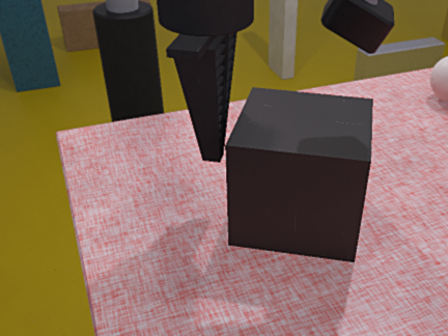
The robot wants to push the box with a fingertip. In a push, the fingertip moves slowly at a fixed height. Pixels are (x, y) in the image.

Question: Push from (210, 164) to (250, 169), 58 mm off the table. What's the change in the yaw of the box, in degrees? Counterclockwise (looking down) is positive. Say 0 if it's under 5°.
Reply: 6

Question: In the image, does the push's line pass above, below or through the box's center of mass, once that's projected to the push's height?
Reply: Below it

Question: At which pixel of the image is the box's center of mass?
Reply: (301, 171)

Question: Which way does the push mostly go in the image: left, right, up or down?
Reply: right
